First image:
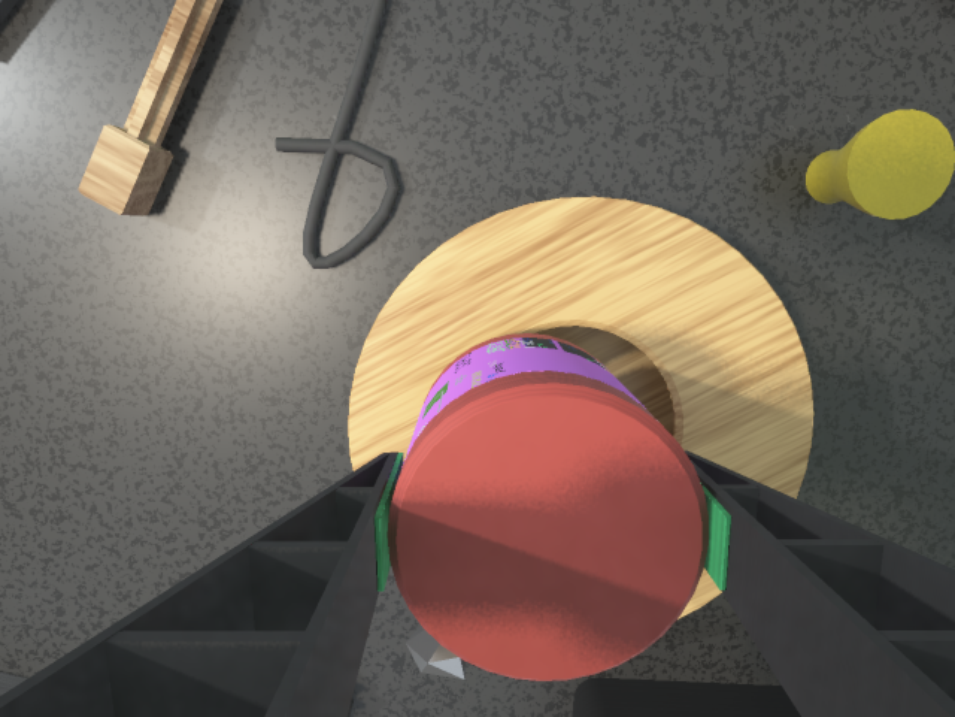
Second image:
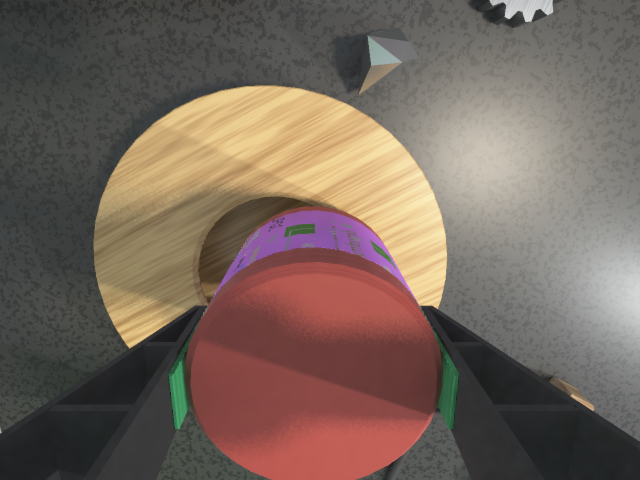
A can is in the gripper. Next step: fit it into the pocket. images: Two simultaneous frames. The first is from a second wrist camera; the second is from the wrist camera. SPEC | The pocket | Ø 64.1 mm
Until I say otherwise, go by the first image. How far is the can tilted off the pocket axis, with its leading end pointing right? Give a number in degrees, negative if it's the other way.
0
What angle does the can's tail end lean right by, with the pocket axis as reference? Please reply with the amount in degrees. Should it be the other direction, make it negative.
0
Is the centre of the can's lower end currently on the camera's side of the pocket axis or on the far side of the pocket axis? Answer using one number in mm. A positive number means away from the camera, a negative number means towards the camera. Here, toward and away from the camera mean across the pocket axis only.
-5.4
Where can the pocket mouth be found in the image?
x=570, y=430
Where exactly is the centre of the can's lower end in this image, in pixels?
x=523, y=436
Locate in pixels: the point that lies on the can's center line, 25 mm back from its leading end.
x=531, y=469
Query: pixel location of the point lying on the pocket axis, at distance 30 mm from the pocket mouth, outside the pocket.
x=588, y=467
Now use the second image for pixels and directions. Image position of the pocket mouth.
x=277, y=275
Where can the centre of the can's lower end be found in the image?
x=313, y=283
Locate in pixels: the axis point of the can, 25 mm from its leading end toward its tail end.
x=313, y=313
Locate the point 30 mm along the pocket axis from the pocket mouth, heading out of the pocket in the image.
x=269, y=309
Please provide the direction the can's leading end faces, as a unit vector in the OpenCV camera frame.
[0.00, -0.27, 0.96]
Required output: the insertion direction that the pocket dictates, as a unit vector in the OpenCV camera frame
[0.00, -0.27, 0.96]
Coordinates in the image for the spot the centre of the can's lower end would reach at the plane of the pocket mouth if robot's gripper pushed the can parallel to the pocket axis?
x=313, y=276
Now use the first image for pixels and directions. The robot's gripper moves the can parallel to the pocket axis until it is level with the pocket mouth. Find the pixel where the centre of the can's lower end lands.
x=522, y=429
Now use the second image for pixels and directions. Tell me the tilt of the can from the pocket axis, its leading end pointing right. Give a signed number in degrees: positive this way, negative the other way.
0
